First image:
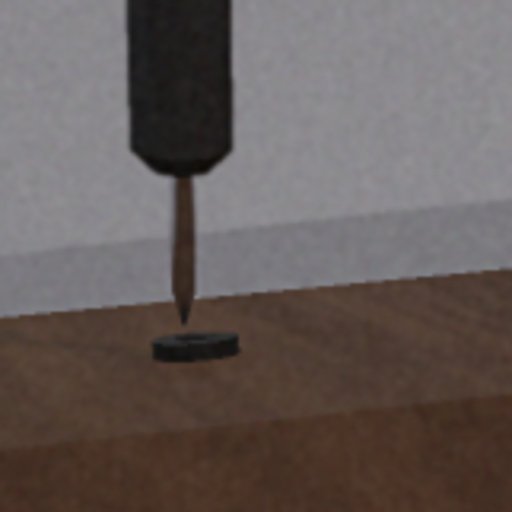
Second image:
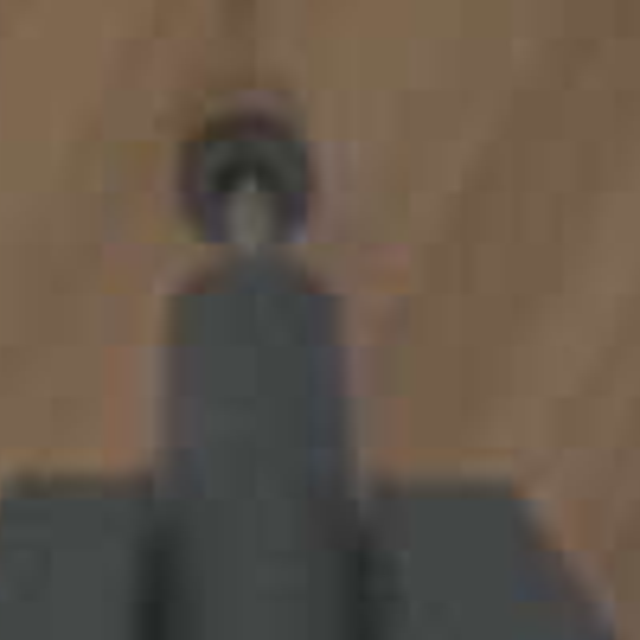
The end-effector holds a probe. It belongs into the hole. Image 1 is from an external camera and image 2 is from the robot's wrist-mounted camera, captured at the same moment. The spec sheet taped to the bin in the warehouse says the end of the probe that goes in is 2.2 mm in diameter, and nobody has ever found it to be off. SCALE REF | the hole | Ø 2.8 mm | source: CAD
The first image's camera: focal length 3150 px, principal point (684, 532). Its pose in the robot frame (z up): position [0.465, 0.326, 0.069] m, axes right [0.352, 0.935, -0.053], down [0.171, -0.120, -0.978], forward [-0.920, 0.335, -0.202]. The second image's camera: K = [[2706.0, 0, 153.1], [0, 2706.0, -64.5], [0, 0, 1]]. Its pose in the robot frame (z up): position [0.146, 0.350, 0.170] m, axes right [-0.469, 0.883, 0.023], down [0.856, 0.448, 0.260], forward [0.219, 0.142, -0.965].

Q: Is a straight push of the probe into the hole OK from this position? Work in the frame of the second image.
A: No. Tilt the probe's rear end 4 degrees right and 8 degrees to the near side, pivoting on its tip. Move the probe 1 mm to the far side. Then slide it straight in.
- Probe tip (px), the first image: (184, 325)
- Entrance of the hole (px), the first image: (194, 338)
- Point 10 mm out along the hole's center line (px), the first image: (185, 226)
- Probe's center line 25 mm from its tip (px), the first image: (179, 48)
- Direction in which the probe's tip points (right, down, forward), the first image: [-0.04, 0.94, 0.33]
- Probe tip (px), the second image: (248, 173)
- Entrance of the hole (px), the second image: (246, 189)
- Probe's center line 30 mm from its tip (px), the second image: (257, 504)
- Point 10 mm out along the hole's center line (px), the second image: (257, 258)
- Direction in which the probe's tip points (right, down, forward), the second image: [0.02, -0.41, 0.91]
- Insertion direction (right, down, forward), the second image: [-0.02, -0.26, 0.97]
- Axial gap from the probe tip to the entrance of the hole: 1 mm
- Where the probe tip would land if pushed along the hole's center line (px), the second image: (246, 166)
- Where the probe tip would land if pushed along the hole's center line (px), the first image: (185, 337)
